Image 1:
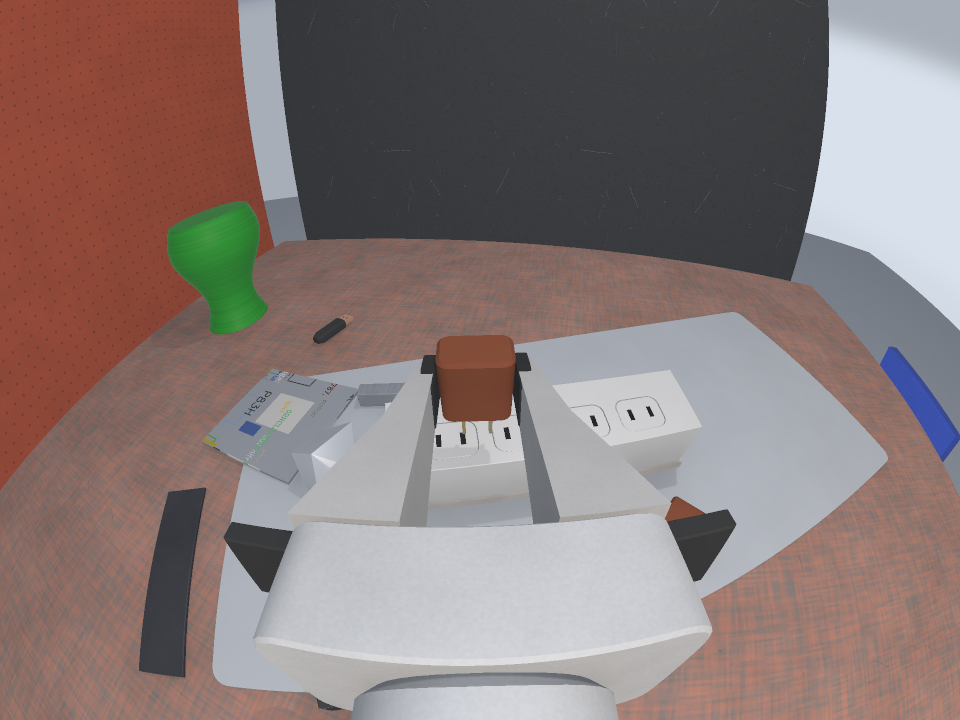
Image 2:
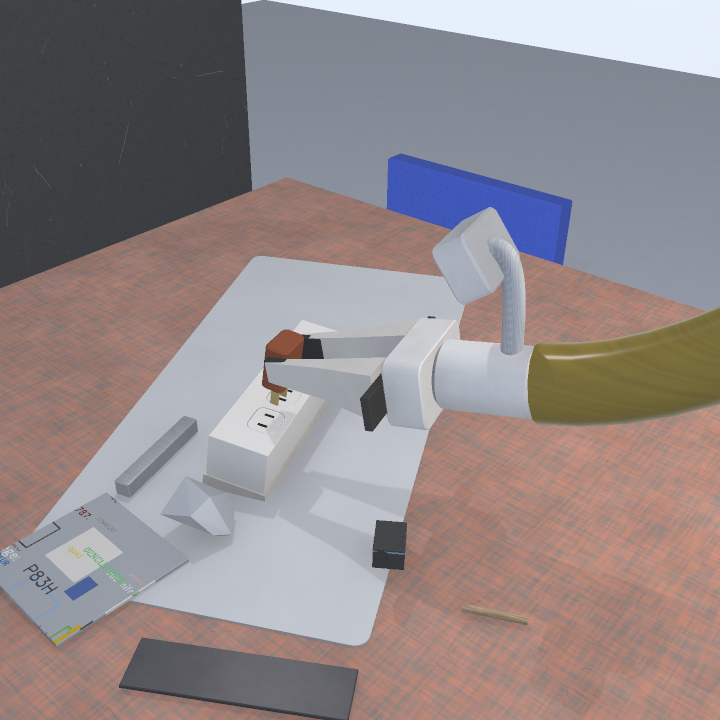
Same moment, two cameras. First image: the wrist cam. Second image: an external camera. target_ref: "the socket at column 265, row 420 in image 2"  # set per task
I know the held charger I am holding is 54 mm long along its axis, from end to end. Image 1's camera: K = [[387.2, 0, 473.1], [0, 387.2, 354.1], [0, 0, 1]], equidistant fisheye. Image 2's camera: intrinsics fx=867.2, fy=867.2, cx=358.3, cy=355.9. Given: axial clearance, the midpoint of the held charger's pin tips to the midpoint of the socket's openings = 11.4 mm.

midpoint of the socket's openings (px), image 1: (450, 439)
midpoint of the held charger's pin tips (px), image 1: (477, 428)
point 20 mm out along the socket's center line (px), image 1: (448, 416)
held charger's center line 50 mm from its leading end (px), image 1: (475, 356)
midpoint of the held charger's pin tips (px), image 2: (278, 400)
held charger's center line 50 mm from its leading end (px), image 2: (284, 345)
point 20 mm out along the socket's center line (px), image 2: (268, 399)
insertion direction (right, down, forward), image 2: [-0.15, 0.81, 0.56]
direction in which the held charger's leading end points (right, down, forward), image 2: [-0.15, 0.81, 0.56]
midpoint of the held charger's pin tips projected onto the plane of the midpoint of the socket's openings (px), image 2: (276, 411)
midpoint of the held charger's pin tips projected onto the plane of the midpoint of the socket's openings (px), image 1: (477, 441)
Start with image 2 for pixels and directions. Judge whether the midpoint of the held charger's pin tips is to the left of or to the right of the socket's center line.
right
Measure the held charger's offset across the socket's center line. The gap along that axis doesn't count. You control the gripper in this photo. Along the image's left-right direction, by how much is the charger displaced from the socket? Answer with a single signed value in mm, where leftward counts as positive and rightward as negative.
-7.4 mm
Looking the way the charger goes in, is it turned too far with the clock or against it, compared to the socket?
With it
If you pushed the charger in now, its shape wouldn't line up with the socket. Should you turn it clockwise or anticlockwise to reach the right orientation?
Turn it anticlockwise.
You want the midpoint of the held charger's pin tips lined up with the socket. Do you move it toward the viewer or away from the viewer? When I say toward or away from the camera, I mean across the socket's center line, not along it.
toward
